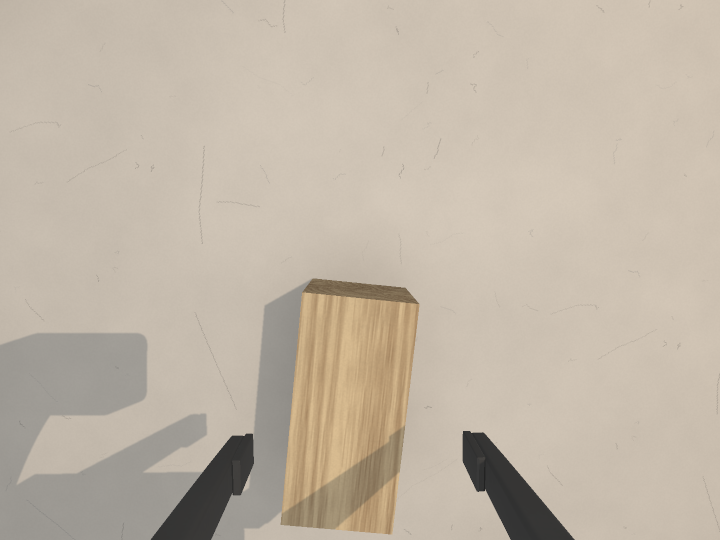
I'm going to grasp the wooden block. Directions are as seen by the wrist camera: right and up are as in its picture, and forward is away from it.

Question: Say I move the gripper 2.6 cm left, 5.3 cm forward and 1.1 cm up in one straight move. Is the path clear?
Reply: No

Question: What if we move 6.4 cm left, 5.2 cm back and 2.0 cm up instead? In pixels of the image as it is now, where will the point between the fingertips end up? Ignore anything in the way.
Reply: [2, 447]

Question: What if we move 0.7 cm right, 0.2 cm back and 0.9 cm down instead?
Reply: [382, 478]

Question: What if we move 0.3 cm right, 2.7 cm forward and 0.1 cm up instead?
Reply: [366, 414]

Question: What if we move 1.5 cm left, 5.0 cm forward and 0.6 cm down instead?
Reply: [322, 414]
